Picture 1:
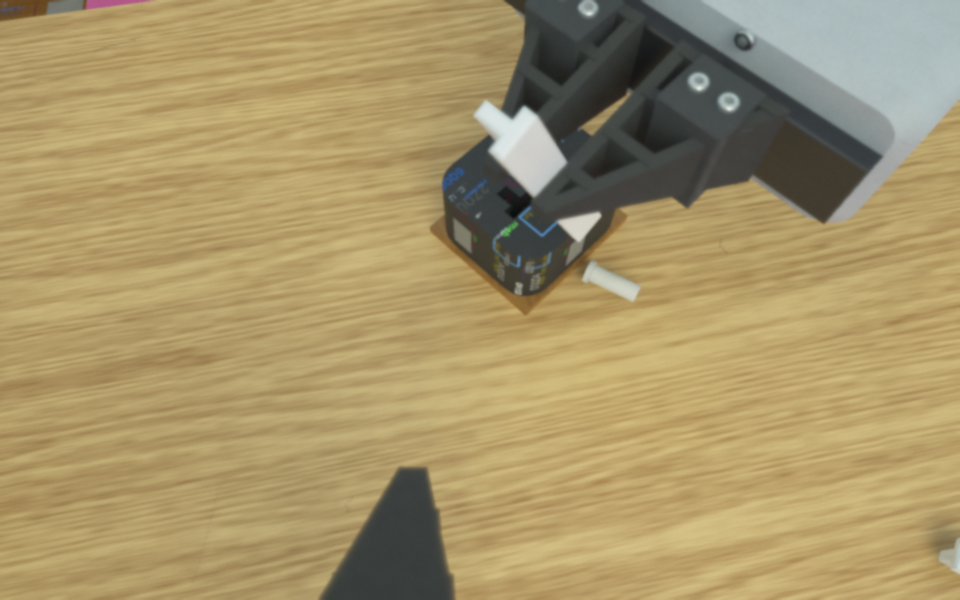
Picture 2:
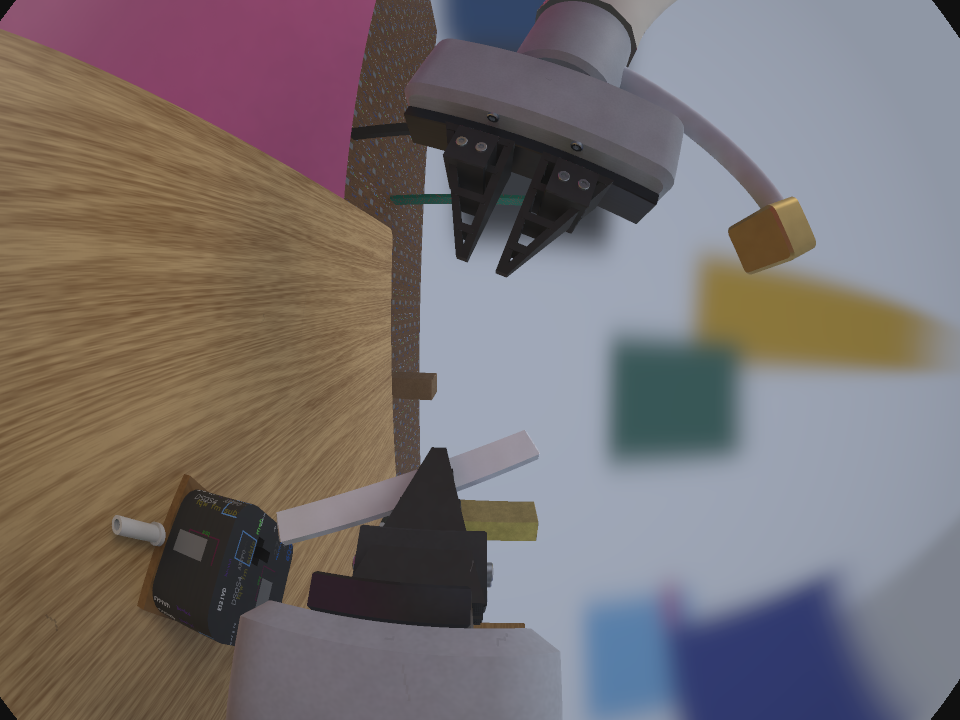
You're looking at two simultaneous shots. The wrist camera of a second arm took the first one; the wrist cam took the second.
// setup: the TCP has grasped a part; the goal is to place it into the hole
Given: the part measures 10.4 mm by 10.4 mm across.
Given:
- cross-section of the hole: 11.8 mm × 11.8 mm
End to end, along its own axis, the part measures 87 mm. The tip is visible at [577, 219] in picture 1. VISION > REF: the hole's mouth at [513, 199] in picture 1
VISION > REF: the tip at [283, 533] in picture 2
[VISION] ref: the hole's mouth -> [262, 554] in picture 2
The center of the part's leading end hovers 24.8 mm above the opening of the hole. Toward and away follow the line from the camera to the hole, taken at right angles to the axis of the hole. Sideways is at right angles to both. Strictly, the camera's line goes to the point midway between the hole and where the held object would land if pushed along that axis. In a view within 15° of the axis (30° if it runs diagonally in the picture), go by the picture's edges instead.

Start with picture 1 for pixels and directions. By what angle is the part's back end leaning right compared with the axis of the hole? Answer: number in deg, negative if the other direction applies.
-14
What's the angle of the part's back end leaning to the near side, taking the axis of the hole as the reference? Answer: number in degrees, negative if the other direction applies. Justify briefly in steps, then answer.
Tip at [577, 219]
50 mm back along its center line: [541, 175]
If it were straight, that would be at [604, 108]
The difference has a component of 61.0 px to the near side
At about 3.35 px/mm, that's 61.0 / 3.35 = 18.2 mm
Its back end leans asin(18.2 / 50) = 21° that way, so its tip points to the far side
=> 21
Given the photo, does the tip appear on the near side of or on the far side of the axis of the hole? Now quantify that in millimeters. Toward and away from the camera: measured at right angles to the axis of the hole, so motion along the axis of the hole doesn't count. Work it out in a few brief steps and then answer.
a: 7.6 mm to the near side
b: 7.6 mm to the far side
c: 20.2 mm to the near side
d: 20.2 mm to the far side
Picture 1: tip at [577, 219], hole at [513, 199]
Picture 2: tip at [283, 533], hole at [262, 554]
Let g be the gap along the axis, d the offset away from picture 1's camera, and s the offset to the right in picture 1
s ≈ 22.0 mm
In picture 1 it looks -4.6 mm out along the axis: 0.56 g + 0.83 d - 0.07 s = -4.6
In picture 2 it looks 5.6 mm out along the axis: 0.85 g + 0.23 d - 0.48 s = 5.6
Solving: g = 24.5 mm, d = -20.2 mm
=> c
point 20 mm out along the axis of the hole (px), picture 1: [515, 165]
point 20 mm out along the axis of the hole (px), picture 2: [304, 565]
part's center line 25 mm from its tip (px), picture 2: [354, 513]
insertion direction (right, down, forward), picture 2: [-1.00, -0.03, 0.04]
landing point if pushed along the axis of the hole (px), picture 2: [226, 517]
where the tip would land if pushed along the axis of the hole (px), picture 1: [568, 258]
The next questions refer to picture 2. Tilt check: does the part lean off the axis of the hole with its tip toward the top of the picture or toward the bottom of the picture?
down
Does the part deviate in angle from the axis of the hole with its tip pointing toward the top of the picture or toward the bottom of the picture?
down
